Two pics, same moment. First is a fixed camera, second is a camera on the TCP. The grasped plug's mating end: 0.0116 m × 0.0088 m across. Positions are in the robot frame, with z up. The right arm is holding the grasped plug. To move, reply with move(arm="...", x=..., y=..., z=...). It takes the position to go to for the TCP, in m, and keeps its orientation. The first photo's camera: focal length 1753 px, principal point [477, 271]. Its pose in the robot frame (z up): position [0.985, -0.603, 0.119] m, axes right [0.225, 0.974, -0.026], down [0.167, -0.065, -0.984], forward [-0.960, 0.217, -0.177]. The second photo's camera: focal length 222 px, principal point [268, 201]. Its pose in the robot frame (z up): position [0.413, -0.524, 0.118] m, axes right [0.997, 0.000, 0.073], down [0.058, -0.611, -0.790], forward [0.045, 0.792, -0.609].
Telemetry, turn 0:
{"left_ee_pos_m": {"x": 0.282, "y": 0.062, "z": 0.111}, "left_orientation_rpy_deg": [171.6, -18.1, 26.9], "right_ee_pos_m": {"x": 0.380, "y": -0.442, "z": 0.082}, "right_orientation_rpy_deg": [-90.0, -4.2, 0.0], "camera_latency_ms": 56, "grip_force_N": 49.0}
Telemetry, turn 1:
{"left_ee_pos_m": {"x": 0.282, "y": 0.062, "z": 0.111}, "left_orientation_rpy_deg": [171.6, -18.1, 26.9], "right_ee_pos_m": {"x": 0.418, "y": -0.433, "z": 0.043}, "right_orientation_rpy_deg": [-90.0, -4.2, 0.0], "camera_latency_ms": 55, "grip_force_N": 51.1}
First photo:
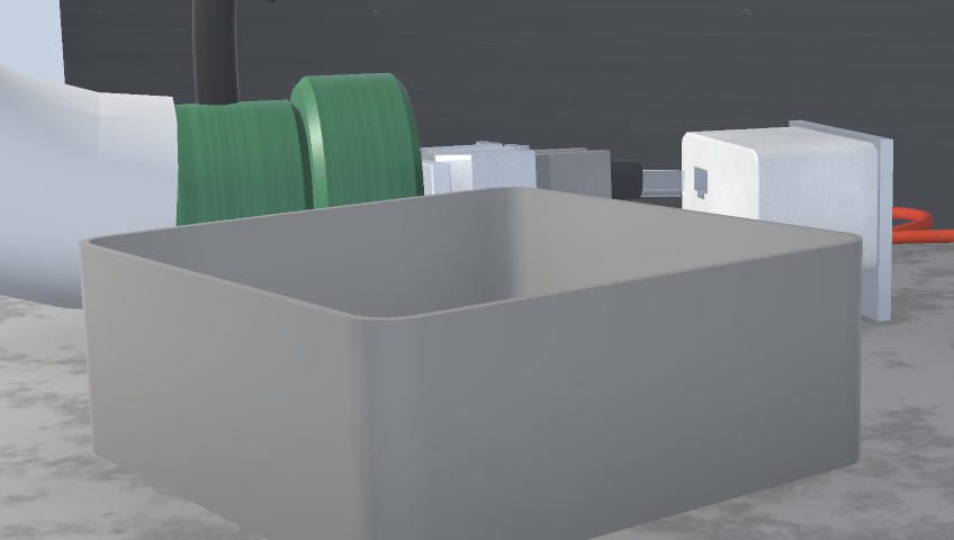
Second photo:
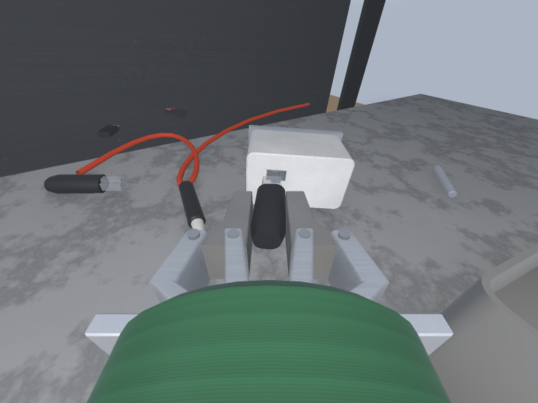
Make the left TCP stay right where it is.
move(arm="left", x=0.282, y=0.062, z=0.111)
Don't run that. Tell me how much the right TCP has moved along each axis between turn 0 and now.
{"x": 0.038, "y": 0.009, "z": -0.039}
